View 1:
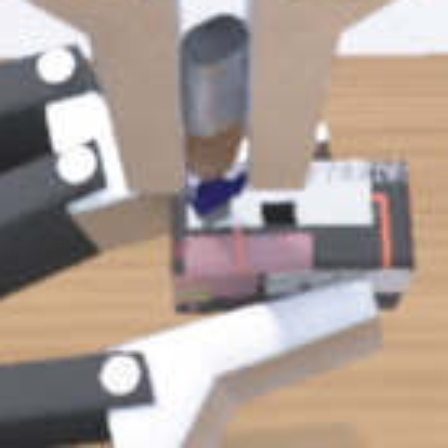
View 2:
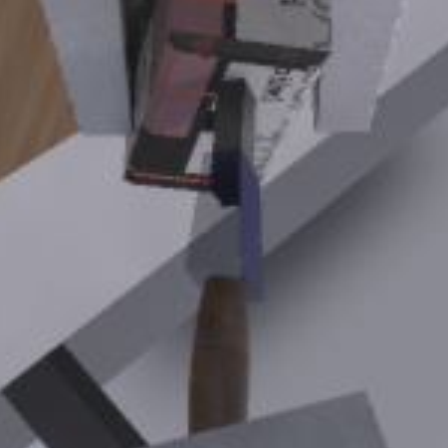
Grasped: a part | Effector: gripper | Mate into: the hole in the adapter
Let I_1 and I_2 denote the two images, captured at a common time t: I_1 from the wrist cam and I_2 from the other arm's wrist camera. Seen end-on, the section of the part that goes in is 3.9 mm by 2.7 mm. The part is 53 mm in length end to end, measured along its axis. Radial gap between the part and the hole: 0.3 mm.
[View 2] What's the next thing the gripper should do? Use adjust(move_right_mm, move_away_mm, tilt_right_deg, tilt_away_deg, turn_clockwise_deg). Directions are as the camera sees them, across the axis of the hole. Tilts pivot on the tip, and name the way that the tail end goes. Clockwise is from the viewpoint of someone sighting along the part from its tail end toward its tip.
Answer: adjust(-1.4, 8.2, 2, 0, 28)

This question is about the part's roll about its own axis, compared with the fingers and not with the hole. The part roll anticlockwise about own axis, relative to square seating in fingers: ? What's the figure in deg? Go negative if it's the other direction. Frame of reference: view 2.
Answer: +28

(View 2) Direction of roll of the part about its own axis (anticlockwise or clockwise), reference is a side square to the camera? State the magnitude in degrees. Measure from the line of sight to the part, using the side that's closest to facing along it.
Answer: Unclear from this view: somewhere between 4° clockwise and 29° anticlockwise. I'd look again from closer, or from another side.
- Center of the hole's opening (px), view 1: x=279, y=213
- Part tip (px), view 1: x=213, y=214
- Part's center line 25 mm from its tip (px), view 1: x=213, y=147
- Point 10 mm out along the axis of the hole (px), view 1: x=282, y=186
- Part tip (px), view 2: x=237, y=89
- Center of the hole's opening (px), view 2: x=221, y=122
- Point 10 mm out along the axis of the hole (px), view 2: x=219, y=216
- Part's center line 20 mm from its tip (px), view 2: x=224, y=295
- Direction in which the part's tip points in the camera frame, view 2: [0.04, -0.87, 0.49]
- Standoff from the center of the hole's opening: 0.9 mm
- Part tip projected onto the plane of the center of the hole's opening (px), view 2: x=237, y=80
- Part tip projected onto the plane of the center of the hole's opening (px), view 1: x=213, y=216

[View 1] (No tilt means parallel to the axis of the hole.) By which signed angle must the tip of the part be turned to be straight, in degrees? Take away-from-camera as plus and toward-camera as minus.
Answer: -2°
